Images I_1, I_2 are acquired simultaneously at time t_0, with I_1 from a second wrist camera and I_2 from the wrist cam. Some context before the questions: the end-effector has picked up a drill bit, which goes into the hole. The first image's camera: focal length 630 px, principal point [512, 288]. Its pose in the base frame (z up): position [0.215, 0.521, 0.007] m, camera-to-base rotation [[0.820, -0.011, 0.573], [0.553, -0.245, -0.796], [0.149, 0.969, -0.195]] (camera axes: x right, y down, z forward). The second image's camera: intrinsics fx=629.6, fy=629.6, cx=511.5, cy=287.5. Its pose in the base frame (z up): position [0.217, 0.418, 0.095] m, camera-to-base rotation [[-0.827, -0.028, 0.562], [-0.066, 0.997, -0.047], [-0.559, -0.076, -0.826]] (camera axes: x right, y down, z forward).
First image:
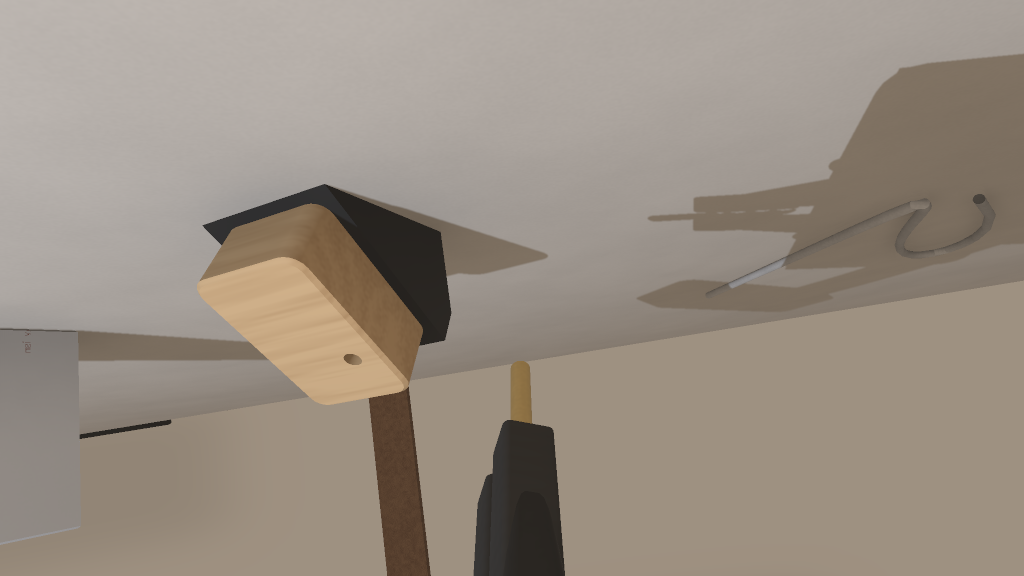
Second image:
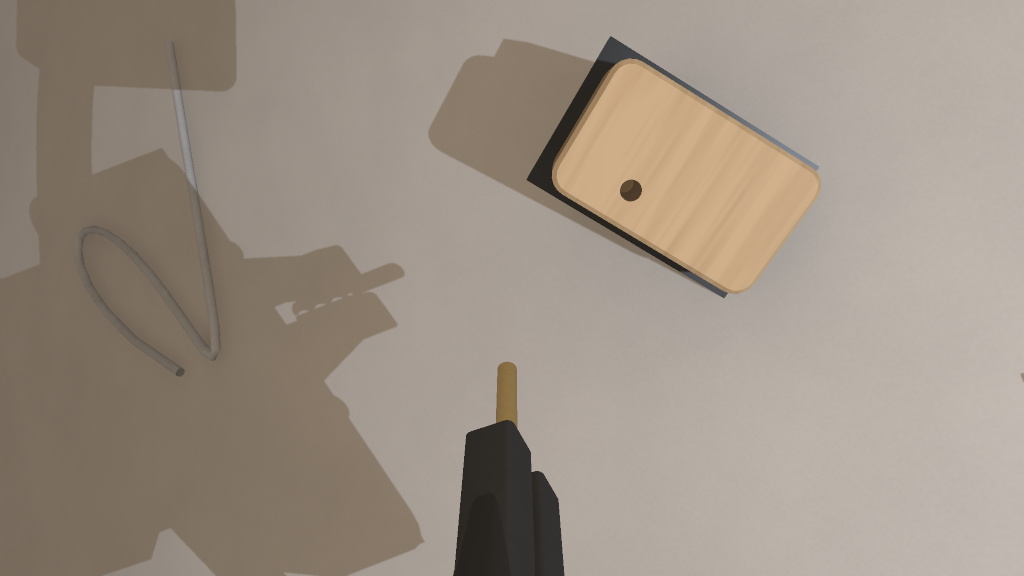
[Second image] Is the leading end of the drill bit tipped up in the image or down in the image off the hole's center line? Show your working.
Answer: Leading end at [507, 368]
10 mm back along its center line: [506, 405]
If it were straight, that would be at [502, 391]
The difference has a component of 14.7 px down in the image
At about 5.43 px/mm, that's 14.7 / 5.43 = 2.7 mm
Its tail end leans asin(2.7 / 10) = 16° that way, so its leading end points up in the image
Answer: up

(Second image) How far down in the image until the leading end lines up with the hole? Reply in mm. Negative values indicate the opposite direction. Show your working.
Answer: Leading end at [507, 368], hole at [630, 190]
Gap along the axis ≈ 7.9 mm
Pushed straight in, it lands at [510, 352]
Its miss has a component of 163.7 px down in the image
Scale that way ≈ 5.17 px/mm
Offset = 163.7 / 5.17 = 31.7 mm
Answer: -31.7

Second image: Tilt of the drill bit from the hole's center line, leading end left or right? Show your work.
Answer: Leading end at [507, 368]
10 mm back along its center line: [506, 405]
If it were straight, that would be at [502, 391]
The difference has a component of 4.0 px right
At about 5.9 px/mm, that's 4.0 / 5.9 = 0.7 mm
Its tail end leans asin(0.7 / 10) = 4° that way, so its leading end points left
Answer: left

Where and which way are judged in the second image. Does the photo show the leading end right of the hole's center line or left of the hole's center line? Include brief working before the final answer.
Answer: Leading end at [507, 368], hole at [630, 190]
Gap along the axis ≈ 7.9 mm
Pushed straight in, it lands at [510, 352]
Its miss has a component of 116.4 px left
Scale that way ≈ 5.35 px/mm
Offset = 116.4 / 5.35 = 21.8 mm
Answer: left
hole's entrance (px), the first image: [352, 359]
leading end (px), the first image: [520, 367]
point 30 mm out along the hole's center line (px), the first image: [305, 493]
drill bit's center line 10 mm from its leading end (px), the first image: [521, 404]
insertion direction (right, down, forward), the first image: [0.11, -0.72, 0.69]
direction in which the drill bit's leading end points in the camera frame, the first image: [0.00, -0.52, 0.86]
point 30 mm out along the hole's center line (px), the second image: [655, 216]
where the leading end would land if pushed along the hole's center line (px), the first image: [524, 334]

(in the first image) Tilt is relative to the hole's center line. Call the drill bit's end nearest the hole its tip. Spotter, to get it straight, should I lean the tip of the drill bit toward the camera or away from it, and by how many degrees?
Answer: Toward the camera, 16°

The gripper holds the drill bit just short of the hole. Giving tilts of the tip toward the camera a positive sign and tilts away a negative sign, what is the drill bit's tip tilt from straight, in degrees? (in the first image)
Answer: -16°

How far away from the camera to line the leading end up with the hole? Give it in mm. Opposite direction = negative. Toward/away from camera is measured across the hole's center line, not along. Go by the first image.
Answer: 21.1

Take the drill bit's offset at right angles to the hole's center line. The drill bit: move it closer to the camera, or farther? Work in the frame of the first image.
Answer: Farther
